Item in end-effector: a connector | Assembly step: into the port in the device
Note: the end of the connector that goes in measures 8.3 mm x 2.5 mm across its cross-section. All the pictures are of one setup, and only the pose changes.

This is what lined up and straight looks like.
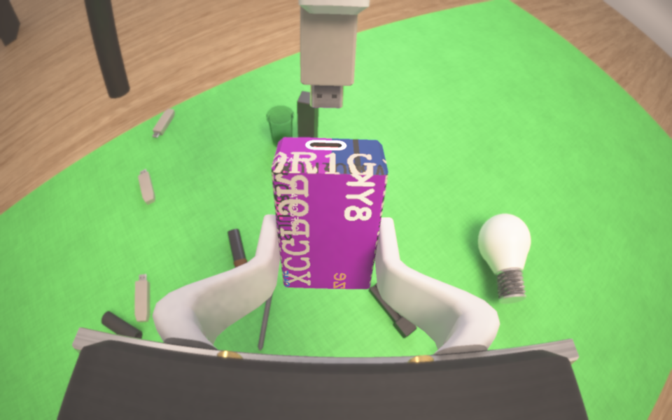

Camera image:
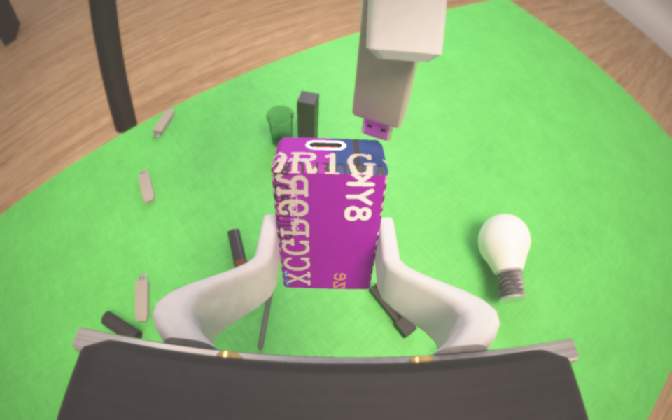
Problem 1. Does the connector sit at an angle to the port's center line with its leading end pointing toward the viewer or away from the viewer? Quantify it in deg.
away, 11.3 deg
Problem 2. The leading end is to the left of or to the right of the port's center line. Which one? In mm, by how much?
right, 13.1 mm
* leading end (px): [376, 135]
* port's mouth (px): [325, 145]

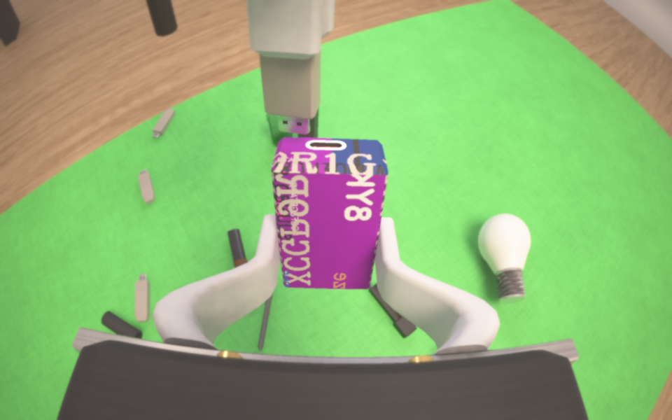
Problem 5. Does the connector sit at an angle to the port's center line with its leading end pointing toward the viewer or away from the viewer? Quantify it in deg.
away, 10.3 deg
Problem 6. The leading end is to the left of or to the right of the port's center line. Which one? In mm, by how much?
left, 8.4 mm
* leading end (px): [294, 130]
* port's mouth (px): [325, 145]

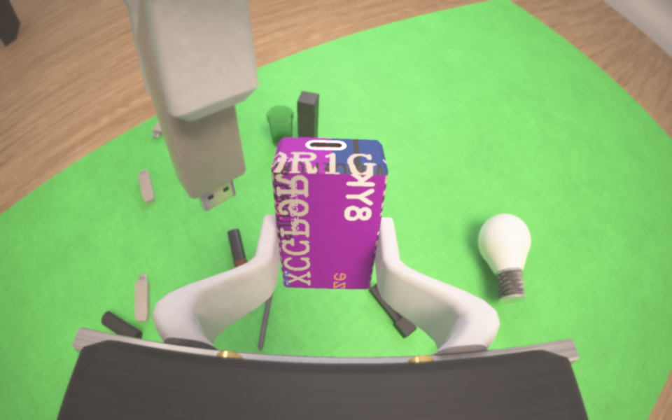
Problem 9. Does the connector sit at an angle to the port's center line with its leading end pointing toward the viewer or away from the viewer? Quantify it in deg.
away, 7.1 deg
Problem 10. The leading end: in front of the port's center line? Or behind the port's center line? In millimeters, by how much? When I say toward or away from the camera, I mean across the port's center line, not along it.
in front, 21.4 mm
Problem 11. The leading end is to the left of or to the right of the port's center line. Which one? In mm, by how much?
left, 26.5 mm
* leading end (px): [218, 201]
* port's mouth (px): [325, 145]

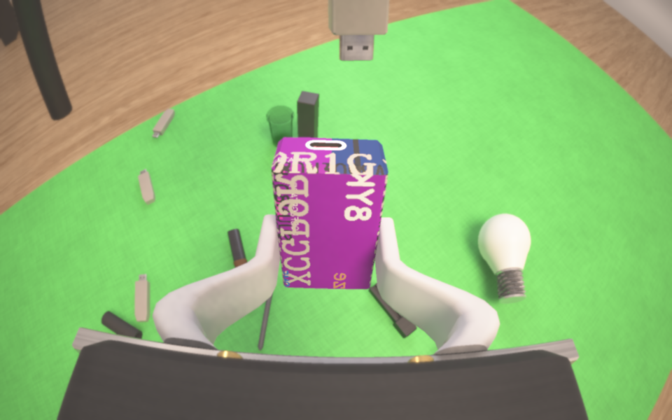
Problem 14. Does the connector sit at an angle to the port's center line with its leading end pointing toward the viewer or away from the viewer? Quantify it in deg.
away, 1.3 deg
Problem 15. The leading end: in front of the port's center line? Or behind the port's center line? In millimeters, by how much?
behind, 0.2 mm
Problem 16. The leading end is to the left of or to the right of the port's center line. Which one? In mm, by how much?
right, 6.7 mm
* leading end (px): [356, 59]
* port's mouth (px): [325, 145]

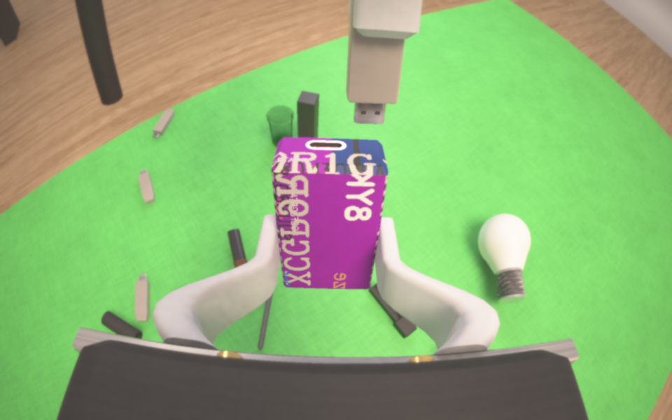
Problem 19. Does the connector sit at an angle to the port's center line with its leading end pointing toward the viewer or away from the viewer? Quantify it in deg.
0.0 deg
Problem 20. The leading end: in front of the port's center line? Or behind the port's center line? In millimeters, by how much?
behind, 2.8 mm
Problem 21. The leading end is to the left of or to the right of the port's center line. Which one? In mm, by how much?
right, 11.1 mm
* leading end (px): [368, 122]
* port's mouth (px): [325, 145]

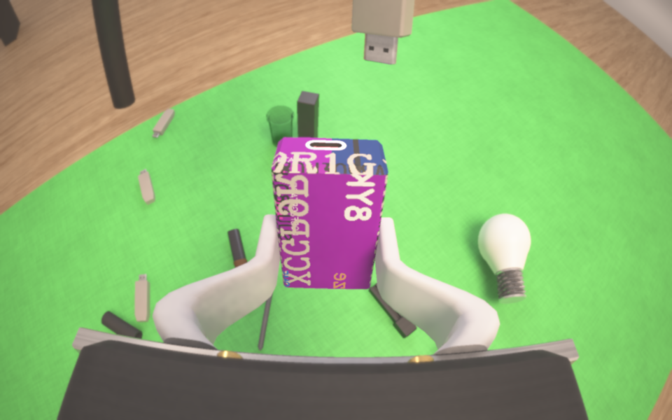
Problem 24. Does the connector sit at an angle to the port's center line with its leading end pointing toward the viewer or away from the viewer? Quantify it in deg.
toward, 4.0 deg
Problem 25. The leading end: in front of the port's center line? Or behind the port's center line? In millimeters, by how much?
behind, 0.9 mm
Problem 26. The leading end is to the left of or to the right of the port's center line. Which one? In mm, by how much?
right, 12.3 mm
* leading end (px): [379, 62]
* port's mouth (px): [325, 145]

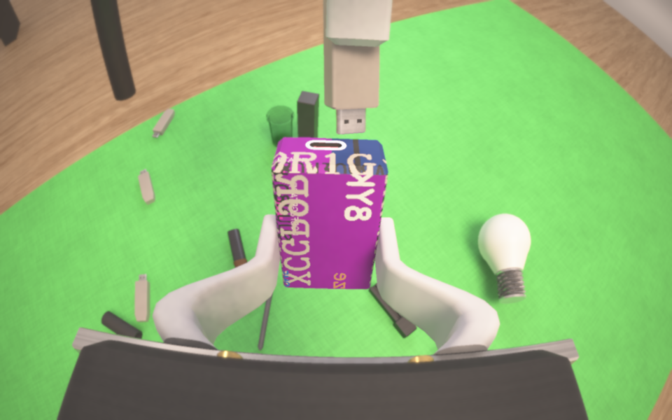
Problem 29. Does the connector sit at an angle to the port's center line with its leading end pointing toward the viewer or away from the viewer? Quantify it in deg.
toward, 14.3 deg
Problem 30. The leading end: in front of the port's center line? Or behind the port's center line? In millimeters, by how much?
behind, 0.4 mm
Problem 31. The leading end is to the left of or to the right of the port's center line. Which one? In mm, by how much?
right, 6.5 mm
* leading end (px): [351, 132]
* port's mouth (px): [325, 145]
